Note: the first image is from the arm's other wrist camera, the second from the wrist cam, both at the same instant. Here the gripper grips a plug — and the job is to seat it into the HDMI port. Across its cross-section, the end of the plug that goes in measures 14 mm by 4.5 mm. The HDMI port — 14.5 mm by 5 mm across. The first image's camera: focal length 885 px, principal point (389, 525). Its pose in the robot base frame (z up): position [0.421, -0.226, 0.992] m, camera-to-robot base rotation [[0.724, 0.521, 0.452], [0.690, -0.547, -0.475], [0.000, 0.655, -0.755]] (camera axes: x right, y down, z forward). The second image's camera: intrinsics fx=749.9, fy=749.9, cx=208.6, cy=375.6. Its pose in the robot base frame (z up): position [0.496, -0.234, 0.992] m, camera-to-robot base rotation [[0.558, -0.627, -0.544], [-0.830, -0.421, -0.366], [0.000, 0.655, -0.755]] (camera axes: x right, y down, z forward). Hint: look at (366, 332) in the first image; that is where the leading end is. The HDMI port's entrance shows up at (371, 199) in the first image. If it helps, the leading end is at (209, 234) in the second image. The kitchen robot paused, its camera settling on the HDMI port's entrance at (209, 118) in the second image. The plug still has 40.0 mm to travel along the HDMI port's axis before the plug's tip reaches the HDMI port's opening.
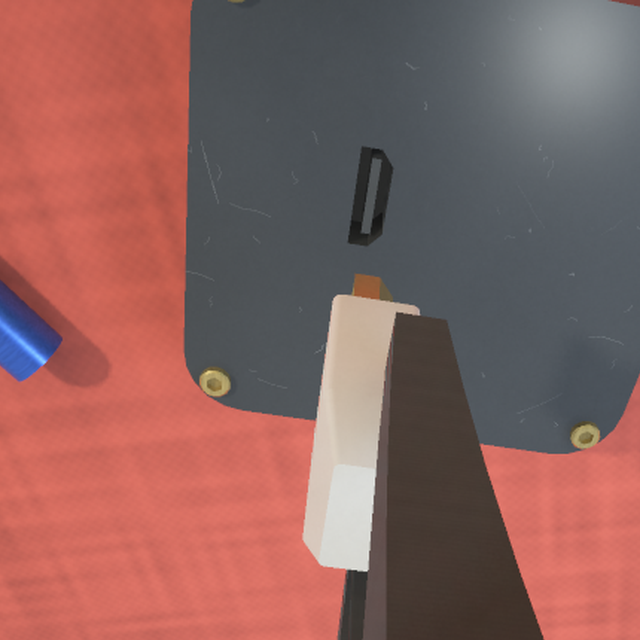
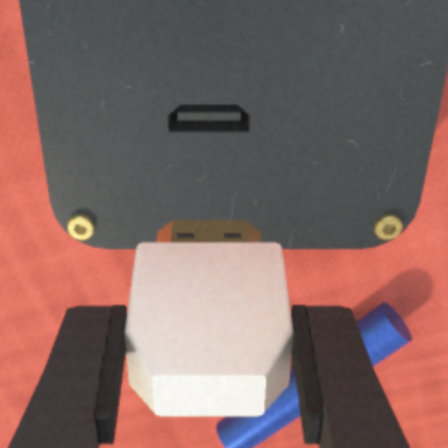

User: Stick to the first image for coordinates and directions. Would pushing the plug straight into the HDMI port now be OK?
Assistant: Yes. It's lined up and straight, so slide it straight in.
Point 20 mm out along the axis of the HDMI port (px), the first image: (368, 257)
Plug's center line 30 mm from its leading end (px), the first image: (359, 501)
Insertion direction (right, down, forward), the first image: [0.00, -0.66, 0.76]
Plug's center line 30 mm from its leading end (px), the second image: (209, 378)
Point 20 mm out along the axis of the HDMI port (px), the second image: (209, 169)
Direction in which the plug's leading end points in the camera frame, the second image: [0.00, -0.66, 0.76]
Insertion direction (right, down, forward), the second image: [0.00, -0.66, 0.76]
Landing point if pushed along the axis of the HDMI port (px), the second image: (209, 117)
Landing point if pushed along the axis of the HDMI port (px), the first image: (371, 199)
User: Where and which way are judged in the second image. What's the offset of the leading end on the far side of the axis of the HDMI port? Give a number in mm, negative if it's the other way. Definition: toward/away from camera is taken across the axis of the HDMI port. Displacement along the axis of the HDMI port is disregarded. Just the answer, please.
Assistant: -0.1
